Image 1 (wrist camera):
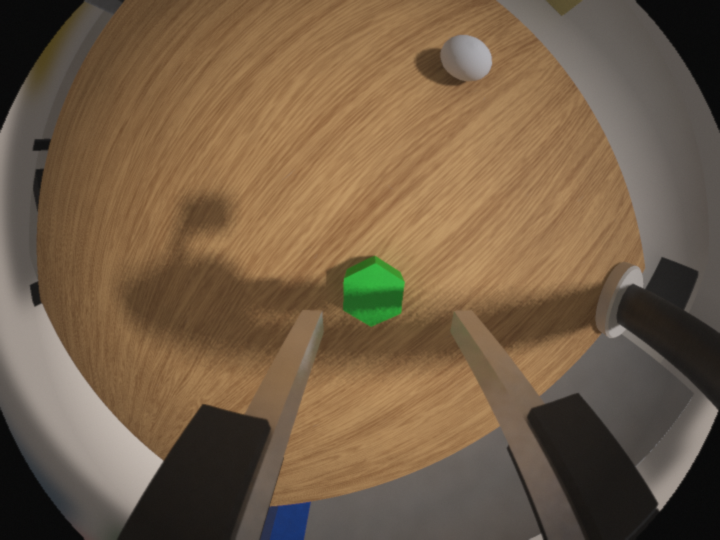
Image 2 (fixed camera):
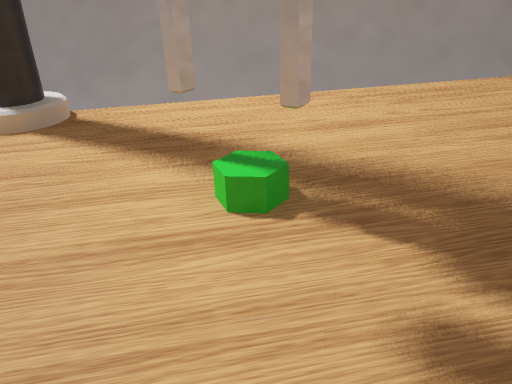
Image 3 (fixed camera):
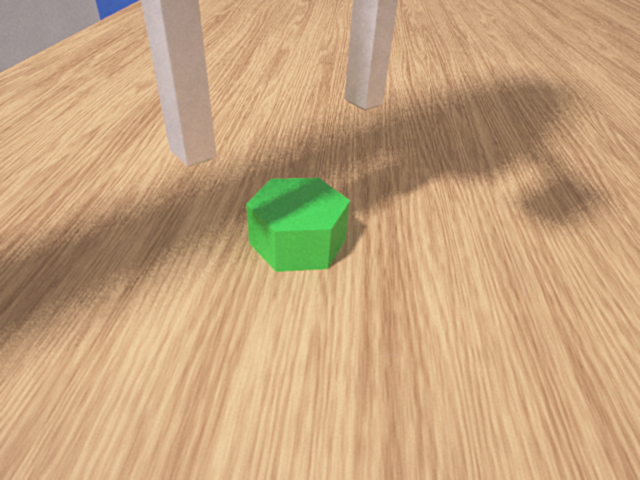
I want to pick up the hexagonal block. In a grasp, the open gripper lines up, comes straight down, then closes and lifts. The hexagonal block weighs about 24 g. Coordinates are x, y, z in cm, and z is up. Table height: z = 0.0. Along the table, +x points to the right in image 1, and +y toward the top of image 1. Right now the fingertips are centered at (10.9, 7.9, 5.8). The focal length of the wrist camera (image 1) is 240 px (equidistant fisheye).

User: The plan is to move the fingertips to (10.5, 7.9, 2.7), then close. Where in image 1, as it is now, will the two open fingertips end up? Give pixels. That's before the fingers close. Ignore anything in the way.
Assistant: (325, 295) and (429, 296)

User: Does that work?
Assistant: No
